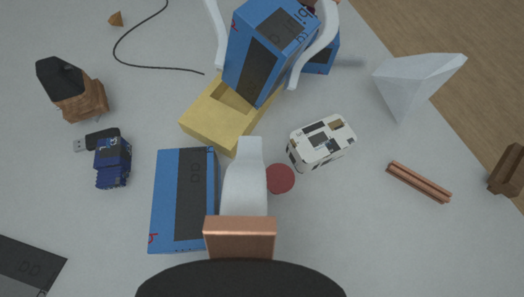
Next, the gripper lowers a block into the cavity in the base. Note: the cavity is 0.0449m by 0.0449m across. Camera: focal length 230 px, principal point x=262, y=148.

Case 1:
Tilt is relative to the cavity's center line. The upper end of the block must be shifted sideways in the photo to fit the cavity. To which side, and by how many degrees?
Left, 13°

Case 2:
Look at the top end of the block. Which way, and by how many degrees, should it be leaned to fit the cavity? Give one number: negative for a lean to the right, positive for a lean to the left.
+13°

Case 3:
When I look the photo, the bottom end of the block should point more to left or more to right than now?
right

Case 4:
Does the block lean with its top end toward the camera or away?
toward

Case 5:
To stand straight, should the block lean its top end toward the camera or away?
away

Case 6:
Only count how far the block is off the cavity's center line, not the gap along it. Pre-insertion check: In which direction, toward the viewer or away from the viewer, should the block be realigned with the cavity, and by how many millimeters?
Away from the viewer, 4 mm

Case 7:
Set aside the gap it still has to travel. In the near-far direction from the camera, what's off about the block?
It's too near the camera.

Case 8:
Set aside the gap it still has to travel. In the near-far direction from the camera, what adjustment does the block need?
Move it farther from the camera.

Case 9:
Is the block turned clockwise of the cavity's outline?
Yes.

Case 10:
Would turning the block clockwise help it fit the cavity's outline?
No.

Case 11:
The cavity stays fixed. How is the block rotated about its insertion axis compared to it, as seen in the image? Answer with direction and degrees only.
clockwise 7 degrees

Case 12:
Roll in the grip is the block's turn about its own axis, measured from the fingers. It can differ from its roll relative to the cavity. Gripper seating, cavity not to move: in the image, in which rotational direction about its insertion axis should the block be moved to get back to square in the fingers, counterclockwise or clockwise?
Counterclockwise

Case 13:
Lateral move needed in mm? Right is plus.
-14 mm

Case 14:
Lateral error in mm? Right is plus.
14 mm
